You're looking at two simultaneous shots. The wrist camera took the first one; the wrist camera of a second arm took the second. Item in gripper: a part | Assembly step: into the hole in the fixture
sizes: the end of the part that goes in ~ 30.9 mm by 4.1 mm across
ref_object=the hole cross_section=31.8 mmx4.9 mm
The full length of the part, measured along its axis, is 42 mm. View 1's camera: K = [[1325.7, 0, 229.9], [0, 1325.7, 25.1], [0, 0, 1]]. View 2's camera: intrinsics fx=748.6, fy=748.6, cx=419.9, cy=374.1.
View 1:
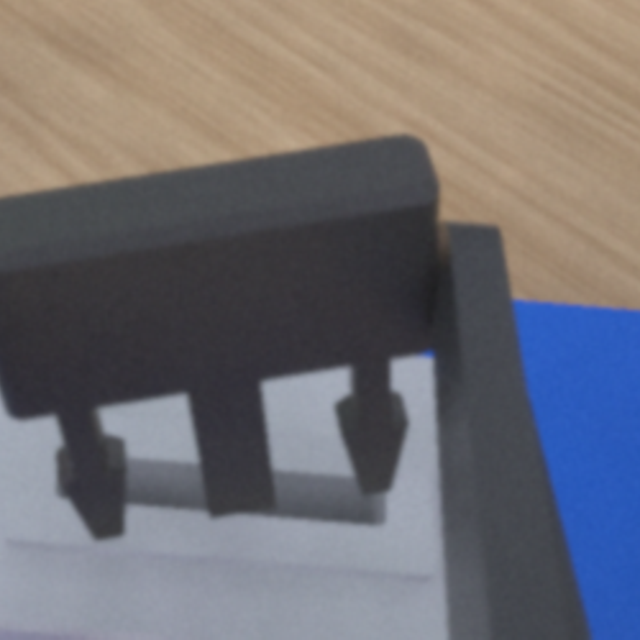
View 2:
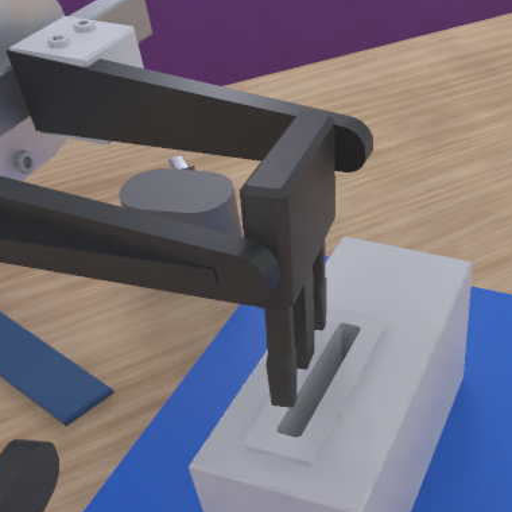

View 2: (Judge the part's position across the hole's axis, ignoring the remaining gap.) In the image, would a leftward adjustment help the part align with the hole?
No
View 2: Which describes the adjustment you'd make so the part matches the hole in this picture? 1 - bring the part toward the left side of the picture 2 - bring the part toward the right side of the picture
2
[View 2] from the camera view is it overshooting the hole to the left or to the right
to the left
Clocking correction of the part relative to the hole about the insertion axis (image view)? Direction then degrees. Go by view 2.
CW 11 deg
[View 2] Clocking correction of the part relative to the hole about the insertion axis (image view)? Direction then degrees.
CW 11 deg
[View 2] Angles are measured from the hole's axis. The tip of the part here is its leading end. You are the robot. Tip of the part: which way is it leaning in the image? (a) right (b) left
b
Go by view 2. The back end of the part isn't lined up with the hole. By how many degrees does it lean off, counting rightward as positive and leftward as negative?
+4°
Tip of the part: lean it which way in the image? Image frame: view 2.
Right
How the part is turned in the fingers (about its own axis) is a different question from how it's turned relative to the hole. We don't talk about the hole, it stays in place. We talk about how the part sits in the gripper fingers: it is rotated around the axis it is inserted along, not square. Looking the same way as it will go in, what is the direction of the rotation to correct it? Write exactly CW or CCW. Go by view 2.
CW
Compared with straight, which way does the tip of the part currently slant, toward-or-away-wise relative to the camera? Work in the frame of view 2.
Toward the camera
